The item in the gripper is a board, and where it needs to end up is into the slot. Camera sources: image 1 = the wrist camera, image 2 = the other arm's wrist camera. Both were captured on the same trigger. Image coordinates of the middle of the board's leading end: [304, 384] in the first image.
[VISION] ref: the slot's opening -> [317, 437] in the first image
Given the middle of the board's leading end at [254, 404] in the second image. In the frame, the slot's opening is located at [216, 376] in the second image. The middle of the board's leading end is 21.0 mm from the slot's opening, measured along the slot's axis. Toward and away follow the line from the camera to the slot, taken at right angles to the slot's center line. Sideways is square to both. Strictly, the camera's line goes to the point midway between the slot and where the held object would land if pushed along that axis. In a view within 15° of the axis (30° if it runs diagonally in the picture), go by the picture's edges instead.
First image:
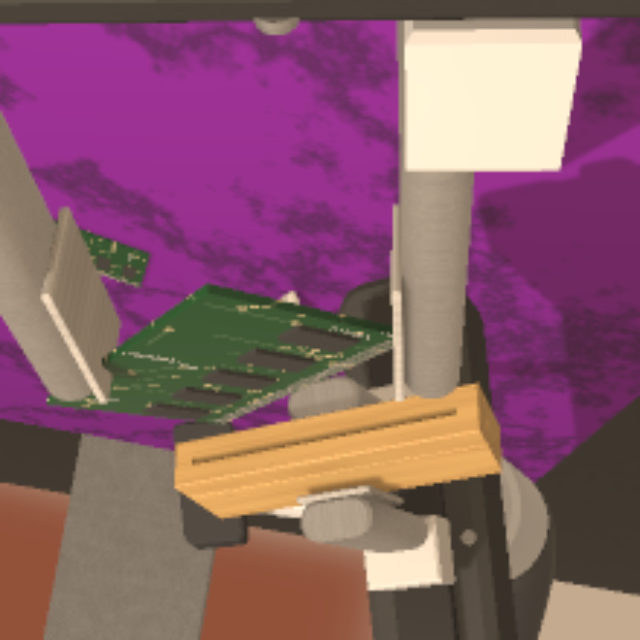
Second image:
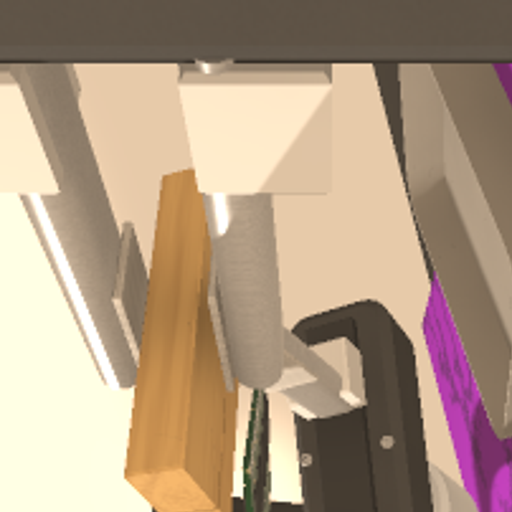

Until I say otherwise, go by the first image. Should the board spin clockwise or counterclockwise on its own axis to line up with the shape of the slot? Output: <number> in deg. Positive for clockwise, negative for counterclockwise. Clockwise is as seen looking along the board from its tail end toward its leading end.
-6
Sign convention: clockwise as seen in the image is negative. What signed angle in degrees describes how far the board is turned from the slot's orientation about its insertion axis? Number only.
-6
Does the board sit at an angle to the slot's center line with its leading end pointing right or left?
Right
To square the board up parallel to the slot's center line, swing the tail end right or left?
Right
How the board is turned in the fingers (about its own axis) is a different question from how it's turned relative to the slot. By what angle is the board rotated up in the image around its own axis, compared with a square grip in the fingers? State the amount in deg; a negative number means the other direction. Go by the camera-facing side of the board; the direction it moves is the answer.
6
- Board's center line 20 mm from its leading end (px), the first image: [225, 371]
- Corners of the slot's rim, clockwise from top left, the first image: [195, 457], [452, 407], [452, 415], [195, 464]
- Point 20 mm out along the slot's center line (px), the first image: [279, 398]
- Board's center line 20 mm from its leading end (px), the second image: [259, 470]
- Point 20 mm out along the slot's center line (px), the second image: [246, 423]
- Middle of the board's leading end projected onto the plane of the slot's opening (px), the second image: [223, 352]
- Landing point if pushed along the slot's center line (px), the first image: [342, 427]
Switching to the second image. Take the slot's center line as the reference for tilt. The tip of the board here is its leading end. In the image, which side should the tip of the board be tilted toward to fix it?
Left
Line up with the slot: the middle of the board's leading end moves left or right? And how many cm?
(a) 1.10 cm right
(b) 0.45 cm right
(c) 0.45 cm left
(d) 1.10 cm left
c
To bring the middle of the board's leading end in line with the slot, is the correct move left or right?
Left
